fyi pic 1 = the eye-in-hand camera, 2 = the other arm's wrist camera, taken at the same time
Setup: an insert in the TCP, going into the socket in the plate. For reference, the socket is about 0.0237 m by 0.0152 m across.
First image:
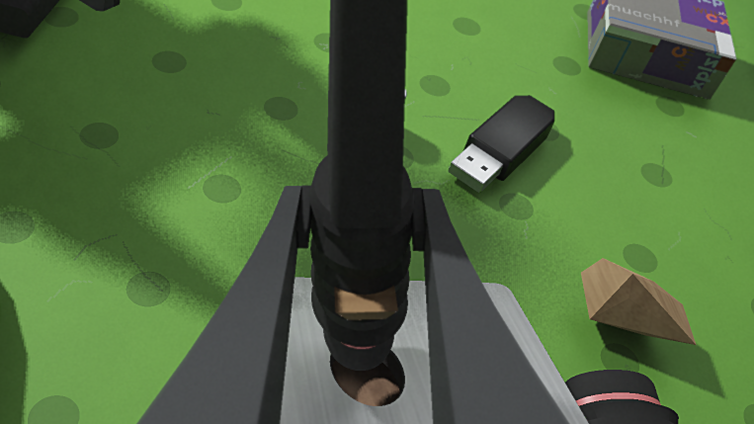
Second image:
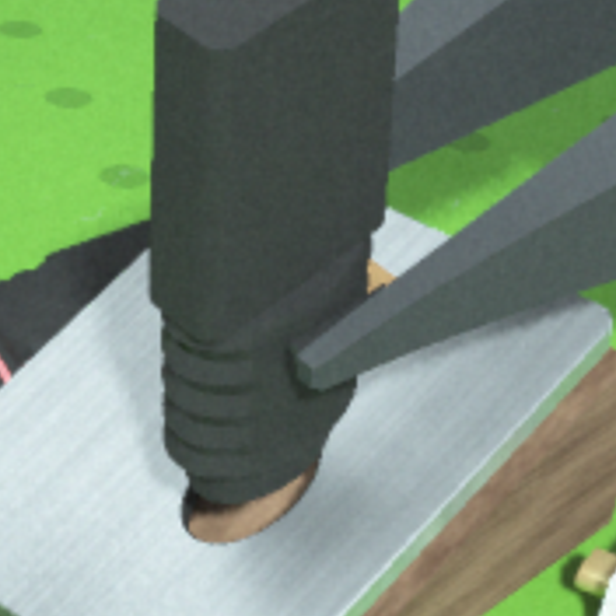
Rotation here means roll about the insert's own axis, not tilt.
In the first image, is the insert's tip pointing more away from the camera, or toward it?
Away
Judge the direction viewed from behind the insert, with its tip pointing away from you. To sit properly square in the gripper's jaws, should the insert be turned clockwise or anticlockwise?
Clockwise
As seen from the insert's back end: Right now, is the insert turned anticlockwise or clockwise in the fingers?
Anticlockwise
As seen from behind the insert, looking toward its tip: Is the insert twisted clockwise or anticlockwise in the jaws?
Anticlockwise
